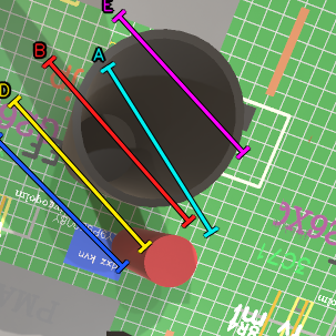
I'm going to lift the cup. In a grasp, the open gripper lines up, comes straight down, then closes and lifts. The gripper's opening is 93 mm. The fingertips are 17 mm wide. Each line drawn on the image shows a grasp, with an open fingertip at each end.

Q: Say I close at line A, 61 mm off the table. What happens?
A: A finger hits the cup on the way in.
